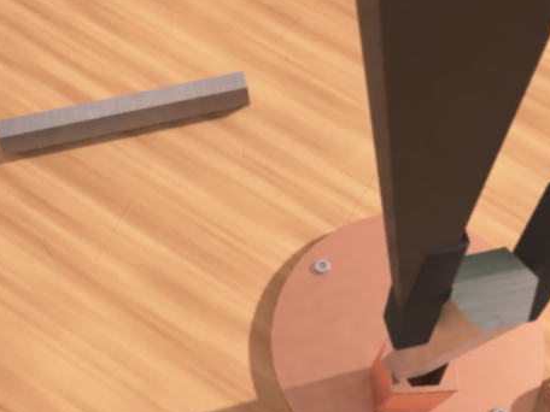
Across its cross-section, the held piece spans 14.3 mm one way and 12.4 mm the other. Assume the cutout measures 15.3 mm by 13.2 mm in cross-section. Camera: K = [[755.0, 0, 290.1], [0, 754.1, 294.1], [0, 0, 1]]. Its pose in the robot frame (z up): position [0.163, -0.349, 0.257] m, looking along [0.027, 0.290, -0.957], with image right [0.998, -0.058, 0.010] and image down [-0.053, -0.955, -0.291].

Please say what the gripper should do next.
Tilt the held piece's tail end 5.8° toward the top of the picture, pivoting on its leading end. Turn it 9.4° clockwise, as seen from its tail end. Move the held piece 5.4 mm right and 1.2 mm toward the bottom of the picture. Then push it straight in.

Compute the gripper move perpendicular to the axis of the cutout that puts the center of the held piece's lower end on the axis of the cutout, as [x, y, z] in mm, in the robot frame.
[5.3, -1.5, 0.0]

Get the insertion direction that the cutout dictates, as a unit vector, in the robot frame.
[0.00, 0.00, -1.00]

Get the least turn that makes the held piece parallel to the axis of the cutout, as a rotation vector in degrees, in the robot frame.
[-6, 1, 0]

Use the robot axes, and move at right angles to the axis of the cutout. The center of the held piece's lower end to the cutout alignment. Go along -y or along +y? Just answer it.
-y

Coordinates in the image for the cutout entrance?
[422, 363]

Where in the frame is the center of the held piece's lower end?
[405, 355]

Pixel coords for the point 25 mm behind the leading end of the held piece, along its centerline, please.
[421, 344]

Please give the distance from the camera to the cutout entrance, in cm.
21.6 cm

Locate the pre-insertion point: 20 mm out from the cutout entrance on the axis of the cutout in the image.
[436, 347]

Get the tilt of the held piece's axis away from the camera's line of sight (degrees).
10.8°

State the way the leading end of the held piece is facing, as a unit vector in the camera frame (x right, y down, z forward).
[0.00, 0.19, 0.98]

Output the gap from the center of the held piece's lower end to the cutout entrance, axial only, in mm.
4.3 mm

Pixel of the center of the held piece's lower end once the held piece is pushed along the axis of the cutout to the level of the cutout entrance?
[403, 358]

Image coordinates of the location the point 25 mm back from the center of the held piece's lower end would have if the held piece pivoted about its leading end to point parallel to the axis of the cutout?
[421, 333]
